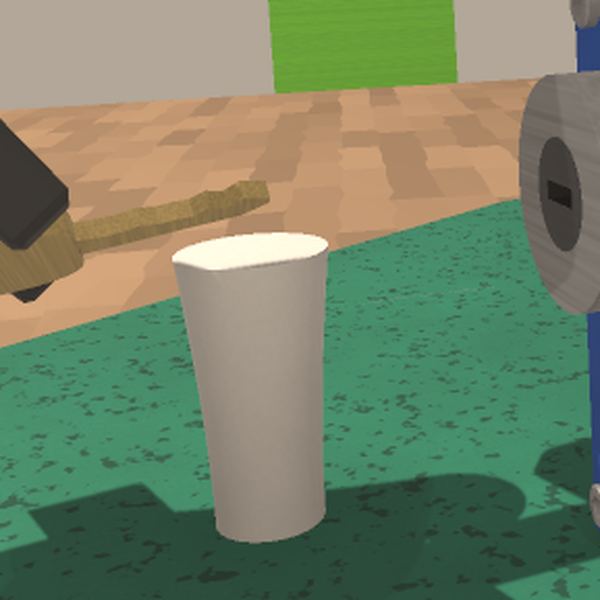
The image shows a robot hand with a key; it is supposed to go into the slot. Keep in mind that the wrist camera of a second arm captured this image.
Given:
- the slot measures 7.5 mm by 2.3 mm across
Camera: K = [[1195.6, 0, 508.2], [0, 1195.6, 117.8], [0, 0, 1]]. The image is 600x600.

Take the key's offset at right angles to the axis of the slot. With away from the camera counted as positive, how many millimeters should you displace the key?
-6.6 mm

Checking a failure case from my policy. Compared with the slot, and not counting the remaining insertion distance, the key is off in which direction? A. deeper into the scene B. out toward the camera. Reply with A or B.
A

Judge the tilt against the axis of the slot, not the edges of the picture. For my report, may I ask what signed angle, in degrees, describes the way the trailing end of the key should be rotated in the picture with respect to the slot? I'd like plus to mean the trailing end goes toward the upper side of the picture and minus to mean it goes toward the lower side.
+7.8°

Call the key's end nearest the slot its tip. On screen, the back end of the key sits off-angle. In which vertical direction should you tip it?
Up

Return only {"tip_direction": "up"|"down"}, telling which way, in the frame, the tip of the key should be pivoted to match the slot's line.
{"tip_direction": "down"}

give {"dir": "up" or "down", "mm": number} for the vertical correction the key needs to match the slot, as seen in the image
{"dir": "down", "mm": 3.8}

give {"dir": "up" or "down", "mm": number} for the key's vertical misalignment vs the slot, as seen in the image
{"dir": "up", "mm": 3.8}

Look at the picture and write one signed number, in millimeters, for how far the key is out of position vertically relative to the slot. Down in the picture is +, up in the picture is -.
-3.8 mm
